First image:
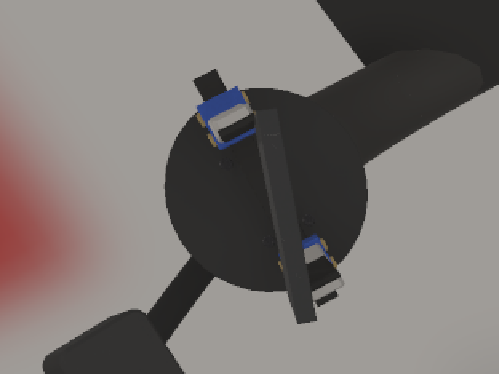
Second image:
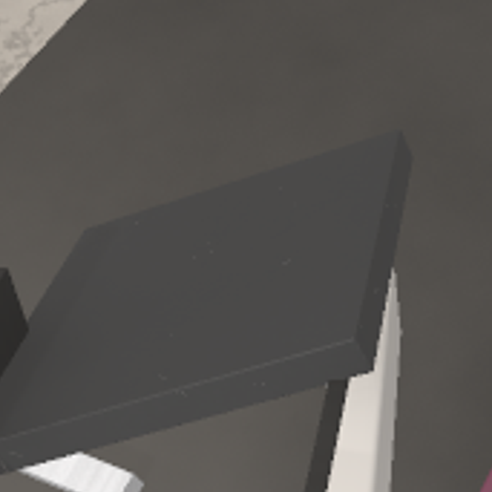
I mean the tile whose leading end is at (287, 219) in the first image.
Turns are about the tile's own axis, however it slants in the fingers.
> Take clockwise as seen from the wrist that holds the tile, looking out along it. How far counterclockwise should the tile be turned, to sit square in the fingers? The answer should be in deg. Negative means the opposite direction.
-18.1
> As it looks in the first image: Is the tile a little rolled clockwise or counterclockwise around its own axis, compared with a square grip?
Clockwise
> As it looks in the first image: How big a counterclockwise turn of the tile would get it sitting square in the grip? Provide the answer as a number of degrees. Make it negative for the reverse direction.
18.1
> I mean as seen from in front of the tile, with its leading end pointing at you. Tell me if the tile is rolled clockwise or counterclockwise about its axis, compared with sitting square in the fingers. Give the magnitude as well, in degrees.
18.1° clockwise
